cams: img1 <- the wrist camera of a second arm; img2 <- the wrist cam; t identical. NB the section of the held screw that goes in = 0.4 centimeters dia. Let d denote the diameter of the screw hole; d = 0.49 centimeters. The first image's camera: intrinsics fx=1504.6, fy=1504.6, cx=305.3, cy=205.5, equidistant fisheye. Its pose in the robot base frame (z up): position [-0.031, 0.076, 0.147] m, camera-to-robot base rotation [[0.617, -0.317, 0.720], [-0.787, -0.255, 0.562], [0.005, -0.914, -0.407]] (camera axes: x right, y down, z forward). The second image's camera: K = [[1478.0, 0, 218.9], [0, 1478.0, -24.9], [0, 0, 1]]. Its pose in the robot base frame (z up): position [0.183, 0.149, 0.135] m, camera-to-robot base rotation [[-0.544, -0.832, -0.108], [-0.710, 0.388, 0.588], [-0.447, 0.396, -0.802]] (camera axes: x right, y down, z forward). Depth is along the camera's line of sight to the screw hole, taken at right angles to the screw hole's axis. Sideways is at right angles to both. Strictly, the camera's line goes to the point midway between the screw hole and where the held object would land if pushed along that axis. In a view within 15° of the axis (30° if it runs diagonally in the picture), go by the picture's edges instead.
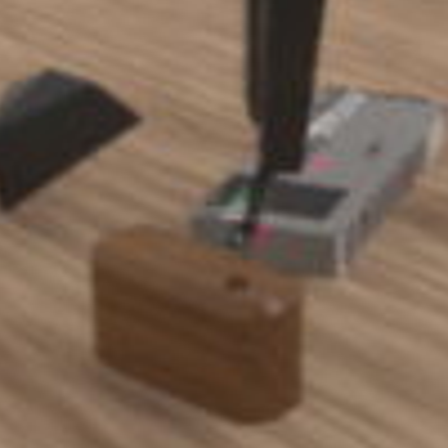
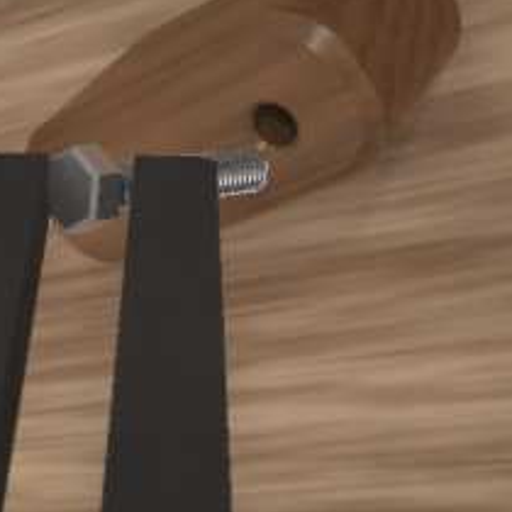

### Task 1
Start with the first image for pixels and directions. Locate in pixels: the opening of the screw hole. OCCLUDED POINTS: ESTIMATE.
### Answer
(235, 281)

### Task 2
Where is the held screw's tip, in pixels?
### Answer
(244, 241)

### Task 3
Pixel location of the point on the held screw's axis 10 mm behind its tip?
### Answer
(259, 186)

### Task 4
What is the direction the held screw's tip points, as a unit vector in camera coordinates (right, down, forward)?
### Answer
[-0.26, 0.96, 0.00]

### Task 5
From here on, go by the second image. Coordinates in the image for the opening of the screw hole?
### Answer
(271, 128)

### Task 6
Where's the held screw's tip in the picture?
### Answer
(252, 170)

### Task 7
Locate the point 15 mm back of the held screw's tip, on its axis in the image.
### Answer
(133, 183)

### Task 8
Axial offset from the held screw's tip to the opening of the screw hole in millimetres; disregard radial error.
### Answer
9.1 mm

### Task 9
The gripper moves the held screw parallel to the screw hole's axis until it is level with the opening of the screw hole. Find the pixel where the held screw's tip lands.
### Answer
(293, 122)

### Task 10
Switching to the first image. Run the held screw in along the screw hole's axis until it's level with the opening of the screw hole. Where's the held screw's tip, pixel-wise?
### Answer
(245, 286)

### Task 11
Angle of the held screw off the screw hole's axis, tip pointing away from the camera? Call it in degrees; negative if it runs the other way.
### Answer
-23

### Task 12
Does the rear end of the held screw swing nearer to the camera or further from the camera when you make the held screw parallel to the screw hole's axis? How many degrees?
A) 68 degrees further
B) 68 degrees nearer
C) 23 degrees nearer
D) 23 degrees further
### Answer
C

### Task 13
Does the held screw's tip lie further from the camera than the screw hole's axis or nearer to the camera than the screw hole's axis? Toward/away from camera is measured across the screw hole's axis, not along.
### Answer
nearer

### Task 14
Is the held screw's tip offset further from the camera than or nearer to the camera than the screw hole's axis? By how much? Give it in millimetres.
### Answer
2.0 mm nearer

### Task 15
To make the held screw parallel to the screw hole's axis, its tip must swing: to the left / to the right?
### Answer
right

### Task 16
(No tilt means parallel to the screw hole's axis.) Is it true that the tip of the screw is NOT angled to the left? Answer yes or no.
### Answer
no

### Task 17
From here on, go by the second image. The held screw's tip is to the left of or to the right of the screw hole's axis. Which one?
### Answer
right
